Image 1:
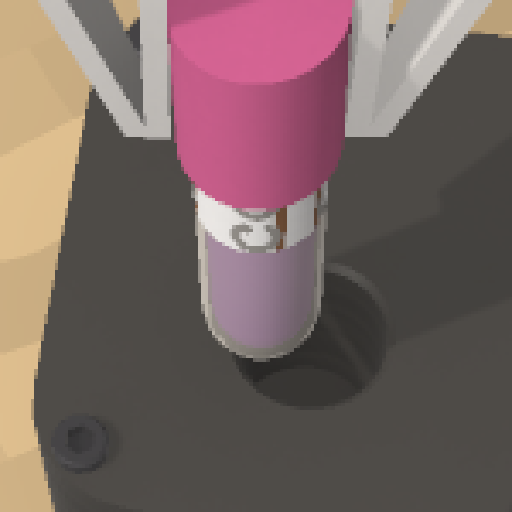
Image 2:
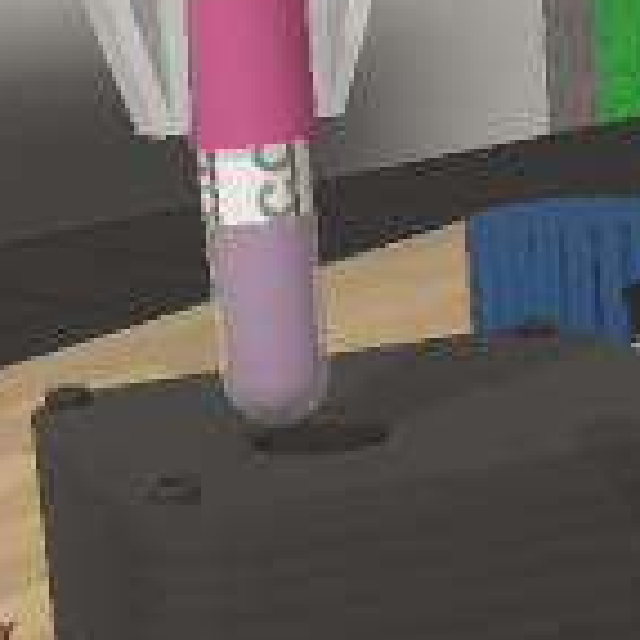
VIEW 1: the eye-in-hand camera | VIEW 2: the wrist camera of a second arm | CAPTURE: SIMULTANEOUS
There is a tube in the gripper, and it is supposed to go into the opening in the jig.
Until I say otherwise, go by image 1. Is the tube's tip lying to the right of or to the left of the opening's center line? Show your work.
Tip at [261, 328], opening at [312, 334]
Gap along the axis ≈ 2.3 mm
Pushed straight in, it lands at [261, 341]
Its miss has a component of 50.2 px to the left
Scale that way ≈ 10.69 px/mm
Offset = 50.2 / 10.69 = 4.7 mm
Answer: left
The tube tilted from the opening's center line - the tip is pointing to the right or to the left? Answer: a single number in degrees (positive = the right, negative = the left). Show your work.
Tip at [261, 328]
30 mm back along its center line: [259, 123]
If it were straight, that would be at [269, 120]
The difference has a component of 9.2 px to the left
At about 13.21 px/mm, that's 9.2 / 13.21 = 0.7 mm
Its tail end leans asin(0.7 / 30) = 1° that way, so its tip points to the right
Answer: +1
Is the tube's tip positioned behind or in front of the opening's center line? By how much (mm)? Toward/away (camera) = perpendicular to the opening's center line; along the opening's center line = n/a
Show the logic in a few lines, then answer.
Image 1: tip at [261, 328], opening at [312, 334]
Image 2: tip at [280, 421], opening at [320, 433]
Let g be the gap along the axis, d the offset away from image 1's camera, and s the offset to the right in image 1
s ≈ -4.7 mm
In image 1 it looks 0.2 mm out along the axis: 0.5 g + 0.86 d + 0.02 s = 0.2
In image 2 it looks 1.5 mm out along the axis: 0.97 g + 0.23 d + 0.1 s = 1.5
Solving: g = 2.3 mm, d = -1.0 mm
Answer: in front, 1.0 mm
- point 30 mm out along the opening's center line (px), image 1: [330, 130]
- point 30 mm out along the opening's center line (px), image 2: [297, 137]
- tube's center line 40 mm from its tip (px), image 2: [239, 18]
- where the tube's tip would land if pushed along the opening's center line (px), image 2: [282, 443]
